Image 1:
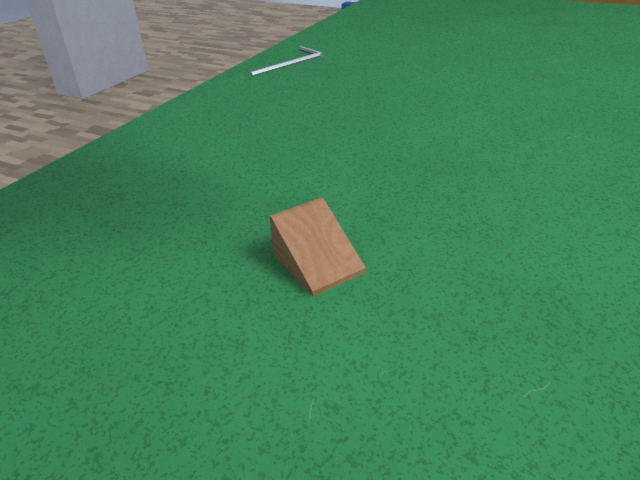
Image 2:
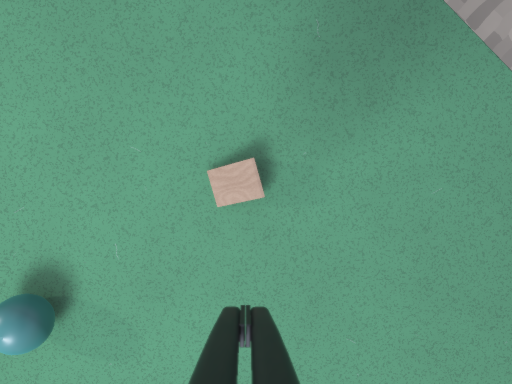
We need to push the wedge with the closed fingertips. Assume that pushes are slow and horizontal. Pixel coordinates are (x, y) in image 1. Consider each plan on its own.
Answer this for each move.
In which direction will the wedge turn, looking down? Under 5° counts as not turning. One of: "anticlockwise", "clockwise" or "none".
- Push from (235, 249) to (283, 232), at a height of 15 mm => clockwise
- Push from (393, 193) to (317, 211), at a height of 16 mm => anticlockwise
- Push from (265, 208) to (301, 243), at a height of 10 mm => anticlockwise
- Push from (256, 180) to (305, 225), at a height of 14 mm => none
